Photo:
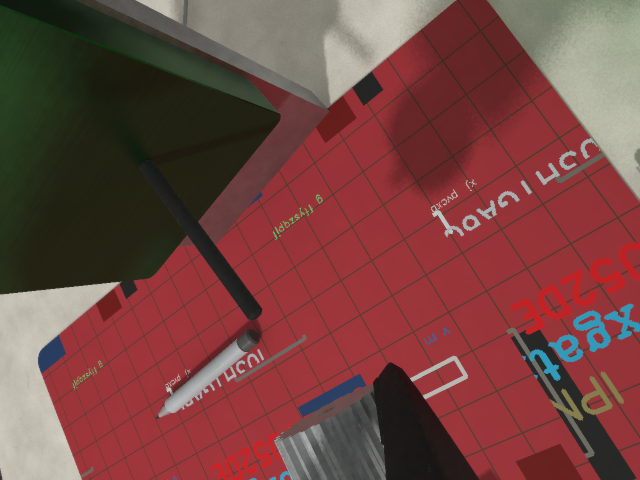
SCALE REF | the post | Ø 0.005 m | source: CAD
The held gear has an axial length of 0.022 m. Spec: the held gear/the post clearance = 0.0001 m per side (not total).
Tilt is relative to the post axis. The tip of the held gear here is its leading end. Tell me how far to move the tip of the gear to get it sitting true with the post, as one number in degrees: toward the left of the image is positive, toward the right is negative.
10°
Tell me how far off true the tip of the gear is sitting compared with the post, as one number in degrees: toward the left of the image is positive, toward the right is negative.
-10°
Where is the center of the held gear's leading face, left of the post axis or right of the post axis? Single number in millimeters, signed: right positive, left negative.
0
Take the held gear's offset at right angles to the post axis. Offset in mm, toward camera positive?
-2 mm
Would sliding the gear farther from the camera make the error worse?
Yes
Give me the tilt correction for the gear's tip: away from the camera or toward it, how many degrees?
Away from the camera, 9°
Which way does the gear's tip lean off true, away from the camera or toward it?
Toward
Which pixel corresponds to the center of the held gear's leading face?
[327, 410]
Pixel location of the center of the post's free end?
[257, 316]
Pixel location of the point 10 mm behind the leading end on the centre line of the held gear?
[345, 445]
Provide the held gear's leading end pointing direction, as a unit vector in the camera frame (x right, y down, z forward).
[-0.46, -0.87, 0.19]
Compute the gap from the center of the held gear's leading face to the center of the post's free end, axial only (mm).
33
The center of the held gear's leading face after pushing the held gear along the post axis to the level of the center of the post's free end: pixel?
[259, 317]
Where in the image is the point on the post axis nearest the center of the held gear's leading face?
[326, 411]
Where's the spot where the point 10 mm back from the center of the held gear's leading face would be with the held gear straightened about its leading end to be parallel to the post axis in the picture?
[350, 442]
